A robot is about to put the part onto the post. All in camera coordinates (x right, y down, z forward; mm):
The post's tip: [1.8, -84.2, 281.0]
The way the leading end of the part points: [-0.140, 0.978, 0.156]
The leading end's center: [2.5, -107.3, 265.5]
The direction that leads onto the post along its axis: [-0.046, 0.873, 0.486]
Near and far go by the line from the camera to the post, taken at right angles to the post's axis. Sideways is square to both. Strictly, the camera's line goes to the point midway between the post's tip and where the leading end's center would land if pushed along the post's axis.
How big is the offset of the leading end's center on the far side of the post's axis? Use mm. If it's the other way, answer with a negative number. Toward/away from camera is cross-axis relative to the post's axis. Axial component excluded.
-2.3

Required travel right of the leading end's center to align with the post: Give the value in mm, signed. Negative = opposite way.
0.6

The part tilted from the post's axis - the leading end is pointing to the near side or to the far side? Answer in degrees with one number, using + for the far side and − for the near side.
-20

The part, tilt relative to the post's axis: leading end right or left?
left
